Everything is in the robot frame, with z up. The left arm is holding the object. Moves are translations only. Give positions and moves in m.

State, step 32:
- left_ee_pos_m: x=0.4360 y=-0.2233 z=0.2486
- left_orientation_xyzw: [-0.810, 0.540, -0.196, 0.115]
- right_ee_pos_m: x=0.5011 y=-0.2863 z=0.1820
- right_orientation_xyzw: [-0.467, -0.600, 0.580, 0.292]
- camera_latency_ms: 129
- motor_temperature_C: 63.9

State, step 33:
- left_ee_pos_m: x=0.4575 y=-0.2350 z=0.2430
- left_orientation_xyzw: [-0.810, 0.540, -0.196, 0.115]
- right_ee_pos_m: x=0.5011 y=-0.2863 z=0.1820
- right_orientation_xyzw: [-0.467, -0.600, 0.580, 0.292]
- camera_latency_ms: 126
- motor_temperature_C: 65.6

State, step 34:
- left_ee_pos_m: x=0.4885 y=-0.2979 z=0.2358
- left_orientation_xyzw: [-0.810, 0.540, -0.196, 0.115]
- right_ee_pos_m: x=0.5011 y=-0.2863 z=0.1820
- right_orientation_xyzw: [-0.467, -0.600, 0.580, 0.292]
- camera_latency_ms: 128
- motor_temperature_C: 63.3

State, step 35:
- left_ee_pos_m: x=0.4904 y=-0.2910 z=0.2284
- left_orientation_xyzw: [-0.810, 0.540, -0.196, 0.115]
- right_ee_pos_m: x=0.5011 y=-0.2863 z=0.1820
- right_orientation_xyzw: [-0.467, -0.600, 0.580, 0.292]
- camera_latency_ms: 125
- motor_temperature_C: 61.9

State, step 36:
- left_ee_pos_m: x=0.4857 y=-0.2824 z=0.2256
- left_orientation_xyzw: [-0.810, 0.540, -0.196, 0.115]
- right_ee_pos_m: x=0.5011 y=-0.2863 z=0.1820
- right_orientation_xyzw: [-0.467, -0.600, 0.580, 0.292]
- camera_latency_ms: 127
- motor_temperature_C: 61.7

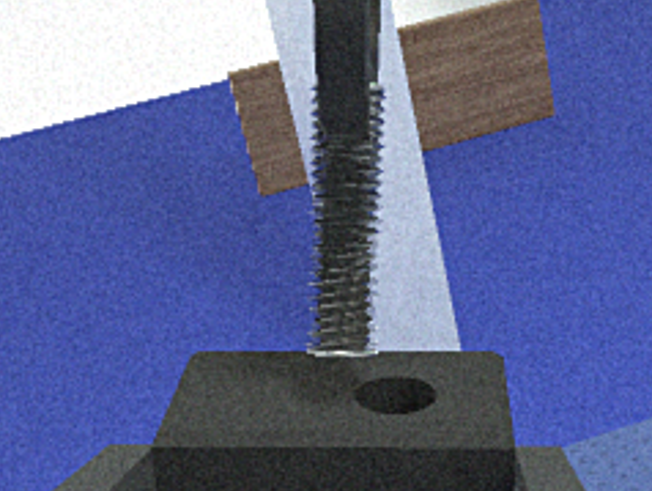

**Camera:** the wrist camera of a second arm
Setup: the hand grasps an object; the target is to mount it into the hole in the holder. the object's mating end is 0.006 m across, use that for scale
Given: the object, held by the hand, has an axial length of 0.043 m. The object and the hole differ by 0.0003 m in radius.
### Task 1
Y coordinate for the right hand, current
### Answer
-0.2863 m
